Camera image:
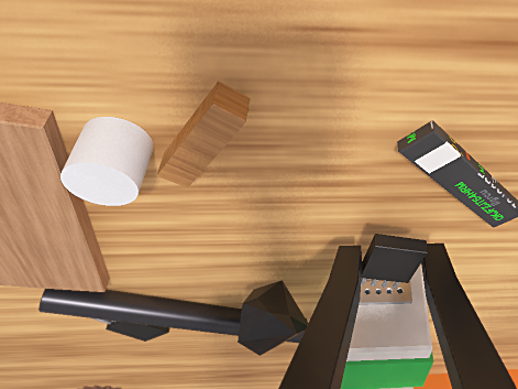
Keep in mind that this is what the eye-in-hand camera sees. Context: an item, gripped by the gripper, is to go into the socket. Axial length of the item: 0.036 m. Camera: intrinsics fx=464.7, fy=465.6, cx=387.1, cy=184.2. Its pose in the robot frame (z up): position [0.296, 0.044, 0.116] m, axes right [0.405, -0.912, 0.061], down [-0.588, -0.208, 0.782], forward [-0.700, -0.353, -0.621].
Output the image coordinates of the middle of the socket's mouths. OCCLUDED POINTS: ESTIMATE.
(383, 291)
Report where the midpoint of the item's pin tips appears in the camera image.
(378, 285)
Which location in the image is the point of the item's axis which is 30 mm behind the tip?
(397, 250)
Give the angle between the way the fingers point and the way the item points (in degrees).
65°
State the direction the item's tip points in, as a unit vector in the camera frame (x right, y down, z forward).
[-0.27, 0.62, 0.74]
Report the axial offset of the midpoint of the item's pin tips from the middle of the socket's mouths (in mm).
7.9 mm
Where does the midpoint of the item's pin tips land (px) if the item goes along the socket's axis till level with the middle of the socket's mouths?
(377, 292)
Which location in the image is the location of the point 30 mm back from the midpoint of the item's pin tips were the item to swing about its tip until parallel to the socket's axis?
(382, 250)
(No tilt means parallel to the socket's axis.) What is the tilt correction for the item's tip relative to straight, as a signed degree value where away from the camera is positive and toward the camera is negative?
+2°
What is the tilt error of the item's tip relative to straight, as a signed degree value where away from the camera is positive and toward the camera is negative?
-2°
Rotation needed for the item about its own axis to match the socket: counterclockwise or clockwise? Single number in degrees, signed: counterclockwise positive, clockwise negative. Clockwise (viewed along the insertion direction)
2
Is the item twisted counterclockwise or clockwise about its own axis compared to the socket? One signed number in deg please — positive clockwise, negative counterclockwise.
2
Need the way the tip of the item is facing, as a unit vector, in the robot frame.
[-0.99, -0.15, 0.01]
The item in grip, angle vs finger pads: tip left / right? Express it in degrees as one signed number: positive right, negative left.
-17
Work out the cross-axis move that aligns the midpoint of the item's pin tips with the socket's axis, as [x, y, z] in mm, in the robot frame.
[1.0, -2.8, -0.7]
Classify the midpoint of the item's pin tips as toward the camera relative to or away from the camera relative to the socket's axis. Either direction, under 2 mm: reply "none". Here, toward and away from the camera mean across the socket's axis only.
none
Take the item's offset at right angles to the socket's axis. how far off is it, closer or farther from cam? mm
closer, 1.2 mm
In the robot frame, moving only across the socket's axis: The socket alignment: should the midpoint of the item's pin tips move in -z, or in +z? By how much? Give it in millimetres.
-z, 0.7 mm
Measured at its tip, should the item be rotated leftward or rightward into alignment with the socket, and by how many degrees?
Rightward, 12°
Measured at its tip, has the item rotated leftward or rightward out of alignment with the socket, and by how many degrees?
Leftward, 12°
